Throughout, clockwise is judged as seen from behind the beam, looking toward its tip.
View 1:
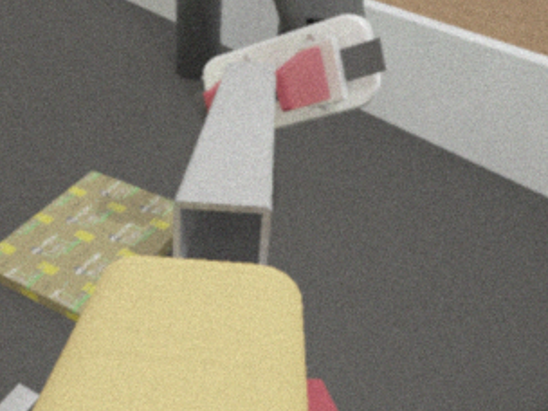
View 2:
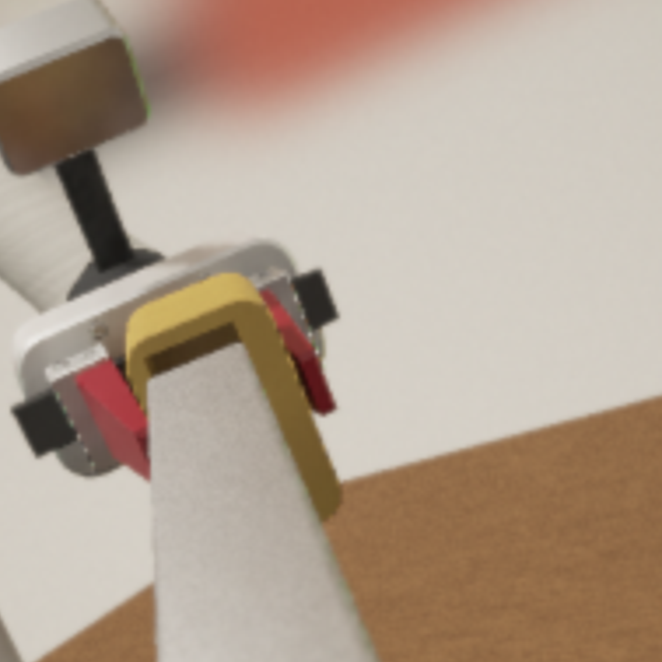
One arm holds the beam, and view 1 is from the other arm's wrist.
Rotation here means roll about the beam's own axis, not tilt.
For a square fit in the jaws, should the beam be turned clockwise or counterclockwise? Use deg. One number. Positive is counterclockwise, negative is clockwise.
-20.7
